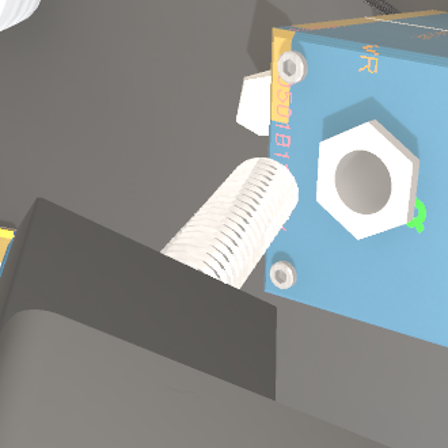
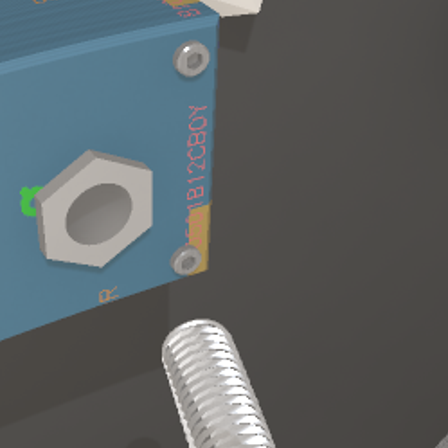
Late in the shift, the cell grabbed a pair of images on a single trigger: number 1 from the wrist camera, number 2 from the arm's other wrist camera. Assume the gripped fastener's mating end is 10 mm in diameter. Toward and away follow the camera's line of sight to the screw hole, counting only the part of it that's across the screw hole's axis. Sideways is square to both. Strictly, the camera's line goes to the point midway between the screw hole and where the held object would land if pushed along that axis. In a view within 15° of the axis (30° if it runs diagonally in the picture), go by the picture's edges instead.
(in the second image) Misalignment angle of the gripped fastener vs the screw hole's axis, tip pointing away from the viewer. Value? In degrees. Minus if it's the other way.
14
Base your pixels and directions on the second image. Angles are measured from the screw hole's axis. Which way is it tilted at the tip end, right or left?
right
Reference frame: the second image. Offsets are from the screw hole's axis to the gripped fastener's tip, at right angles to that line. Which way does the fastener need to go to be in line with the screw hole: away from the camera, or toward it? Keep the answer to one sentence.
It needs to go toward the camera.
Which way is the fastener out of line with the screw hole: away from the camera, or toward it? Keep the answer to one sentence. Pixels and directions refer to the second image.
It is out of line away from the camera.
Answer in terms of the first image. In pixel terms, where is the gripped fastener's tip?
(266, 189)
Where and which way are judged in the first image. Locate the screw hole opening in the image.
(362, 182)
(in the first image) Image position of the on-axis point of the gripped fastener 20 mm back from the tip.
(218, 249)
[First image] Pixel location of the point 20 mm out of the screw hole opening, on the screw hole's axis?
(300, 210)
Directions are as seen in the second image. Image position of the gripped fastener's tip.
(196, 346)
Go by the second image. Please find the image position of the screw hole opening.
(99, 214)
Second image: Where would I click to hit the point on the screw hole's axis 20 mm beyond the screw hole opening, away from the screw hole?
(162, 288)
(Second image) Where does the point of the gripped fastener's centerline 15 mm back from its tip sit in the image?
(221, 418)
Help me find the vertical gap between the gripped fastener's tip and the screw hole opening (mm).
28 mm
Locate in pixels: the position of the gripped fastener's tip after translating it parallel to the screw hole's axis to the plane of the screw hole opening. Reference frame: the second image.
(106, 237)
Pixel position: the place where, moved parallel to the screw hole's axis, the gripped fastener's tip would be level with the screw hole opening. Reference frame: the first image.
(359, 153)
